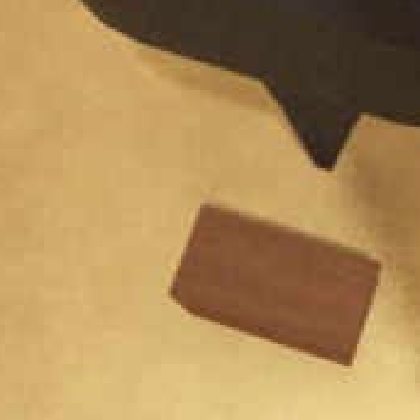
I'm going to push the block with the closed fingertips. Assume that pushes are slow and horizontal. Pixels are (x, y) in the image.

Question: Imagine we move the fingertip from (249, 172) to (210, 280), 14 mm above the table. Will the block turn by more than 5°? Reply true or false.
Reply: true
